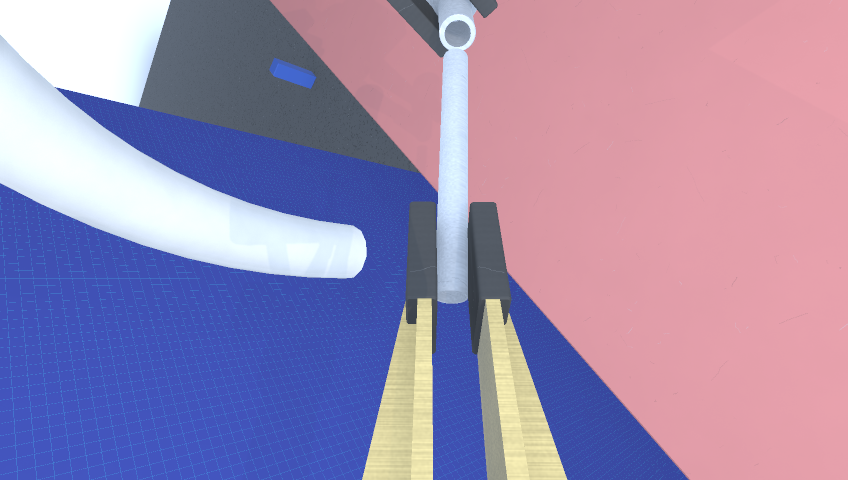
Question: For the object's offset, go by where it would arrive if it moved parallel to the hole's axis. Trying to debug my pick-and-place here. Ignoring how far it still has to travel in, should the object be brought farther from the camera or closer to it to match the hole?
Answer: Closer

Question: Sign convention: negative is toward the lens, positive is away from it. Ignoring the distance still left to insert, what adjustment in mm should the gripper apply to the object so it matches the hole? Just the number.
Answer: -4.9

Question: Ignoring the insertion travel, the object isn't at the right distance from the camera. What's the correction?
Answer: Bring it closer to the camera.

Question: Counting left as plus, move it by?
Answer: -1.9 mm

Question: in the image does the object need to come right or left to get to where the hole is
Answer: right

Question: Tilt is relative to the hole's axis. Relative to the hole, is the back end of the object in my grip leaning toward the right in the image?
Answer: No

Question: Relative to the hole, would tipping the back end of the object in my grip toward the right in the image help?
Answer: Yes

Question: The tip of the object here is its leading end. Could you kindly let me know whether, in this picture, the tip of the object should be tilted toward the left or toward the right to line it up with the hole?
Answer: The tip should be tilted toward the left.

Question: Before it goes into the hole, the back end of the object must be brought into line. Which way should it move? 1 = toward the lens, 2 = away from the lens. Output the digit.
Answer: 1

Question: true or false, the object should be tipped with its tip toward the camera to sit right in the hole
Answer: false
